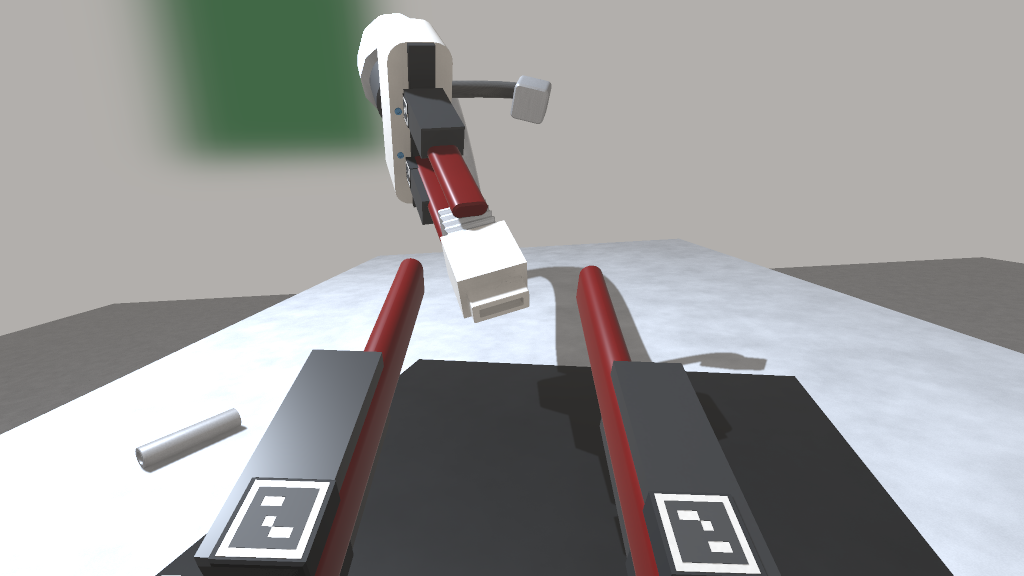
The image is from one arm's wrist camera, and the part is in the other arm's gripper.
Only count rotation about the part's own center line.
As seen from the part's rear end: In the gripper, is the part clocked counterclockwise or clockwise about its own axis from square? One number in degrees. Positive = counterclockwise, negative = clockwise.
-10

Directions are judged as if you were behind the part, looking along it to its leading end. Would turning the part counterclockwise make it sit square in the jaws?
Yes

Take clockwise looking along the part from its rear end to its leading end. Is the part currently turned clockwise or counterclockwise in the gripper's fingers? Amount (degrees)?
10 degrees clockwise
